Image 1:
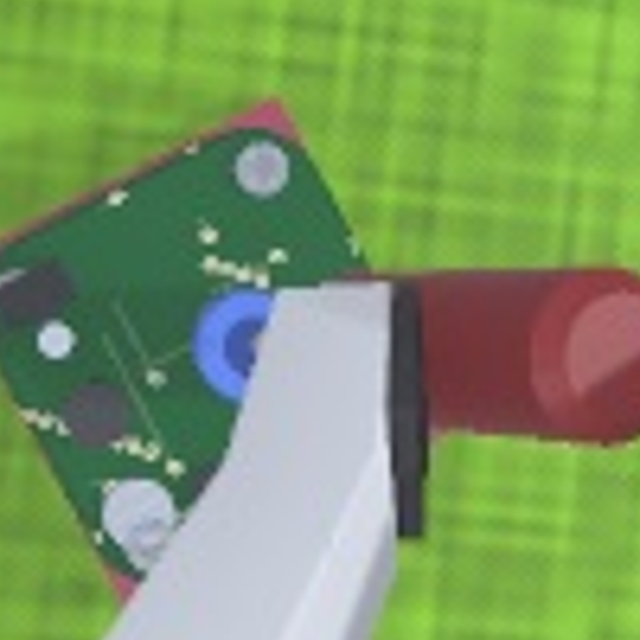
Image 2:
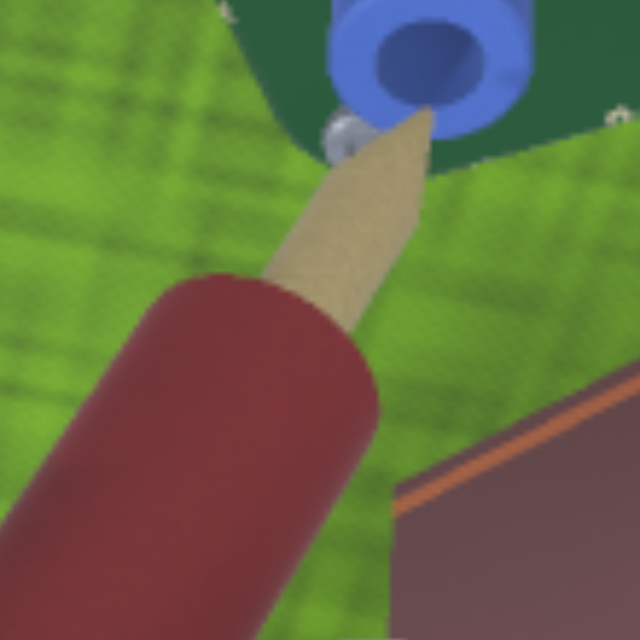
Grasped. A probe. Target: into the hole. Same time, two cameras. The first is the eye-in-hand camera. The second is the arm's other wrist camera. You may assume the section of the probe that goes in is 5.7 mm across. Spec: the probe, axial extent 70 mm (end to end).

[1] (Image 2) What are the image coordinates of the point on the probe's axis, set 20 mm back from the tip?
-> x=289, y=328
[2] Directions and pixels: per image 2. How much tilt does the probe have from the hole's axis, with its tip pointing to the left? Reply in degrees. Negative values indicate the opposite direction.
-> -20
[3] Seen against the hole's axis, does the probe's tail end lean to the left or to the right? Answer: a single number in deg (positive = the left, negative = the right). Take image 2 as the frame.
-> 20
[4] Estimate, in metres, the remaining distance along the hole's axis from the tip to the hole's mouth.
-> 0.0038 m
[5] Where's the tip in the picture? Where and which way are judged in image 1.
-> x=256, y=343
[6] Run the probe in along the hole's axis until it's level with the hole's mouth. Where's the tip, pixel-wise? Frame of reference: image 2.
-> x=428, y=72
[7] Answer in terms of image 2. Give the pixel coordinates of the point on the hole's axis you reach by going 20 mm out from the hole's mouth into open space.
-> x=420, y=296
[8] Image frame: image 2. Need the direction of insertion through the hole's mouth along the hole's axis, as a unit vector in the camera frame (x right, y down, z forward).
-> [0.14, -0.72, 0.68]
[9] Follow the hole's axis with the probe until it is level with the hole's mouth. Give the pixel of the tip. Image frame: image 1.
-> x=254, y=341
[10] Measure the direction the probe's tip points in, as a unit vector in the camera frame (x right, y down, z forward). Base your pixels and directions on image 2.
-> [0.47, -0.65, 0.60]
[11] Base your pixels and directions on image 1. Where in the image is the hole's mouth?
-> x=254, y=347
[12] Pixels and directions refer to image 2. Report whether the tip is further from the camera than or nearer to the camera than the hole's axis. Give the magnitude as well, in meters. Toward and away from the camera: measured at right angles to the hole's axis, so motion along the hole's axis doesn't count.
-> Further, 0.0005 m
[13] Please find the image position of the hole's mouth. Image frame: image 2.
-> x=429, y=64
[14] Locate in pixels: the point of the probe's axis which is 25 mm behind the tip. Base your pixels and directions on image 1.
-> x=364, y=347
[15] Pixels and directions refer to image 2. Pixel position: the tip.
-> x=427, y=113
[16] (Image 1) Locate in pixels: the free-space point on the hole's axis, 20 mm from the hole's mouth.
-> x=266, y=355
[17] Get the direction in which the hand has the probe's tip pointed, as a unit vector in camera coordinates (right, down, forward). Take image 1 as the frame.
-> [-0.48, 0.02, 0.87]
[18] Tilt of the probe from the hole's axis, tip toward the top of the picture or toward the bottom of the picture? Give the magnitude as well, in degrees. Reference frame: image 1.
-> Down, 1 deg
